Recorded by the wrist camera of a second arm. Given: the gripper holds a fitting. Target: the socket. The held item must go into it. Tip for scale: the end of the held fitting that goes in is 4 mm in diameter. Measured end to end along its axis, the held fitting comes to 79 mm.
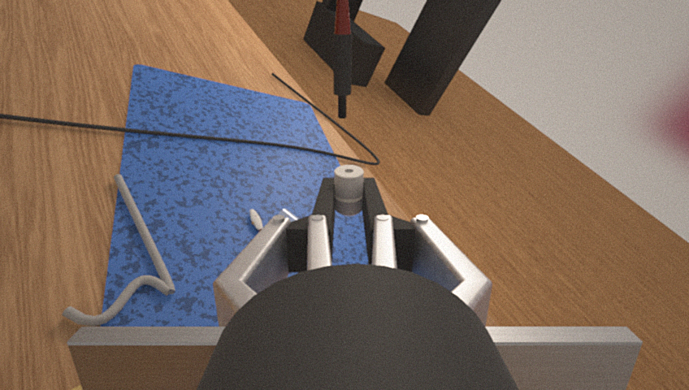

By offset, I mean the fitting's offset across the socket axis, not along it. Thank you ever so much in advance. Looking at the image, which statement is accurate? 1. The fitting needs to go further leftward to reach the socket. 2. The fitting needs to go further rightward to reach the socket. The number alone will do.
2
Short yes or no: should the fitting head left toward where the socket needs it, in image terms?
No
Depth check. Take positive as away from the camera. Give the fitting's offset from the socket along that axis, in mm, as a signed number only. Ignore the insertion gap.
+3
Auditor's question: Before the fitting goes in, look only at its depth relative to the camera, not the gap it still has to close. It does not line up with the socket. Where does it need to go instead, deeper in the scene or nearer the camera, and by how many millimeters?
Nearer the camera, 3 mm
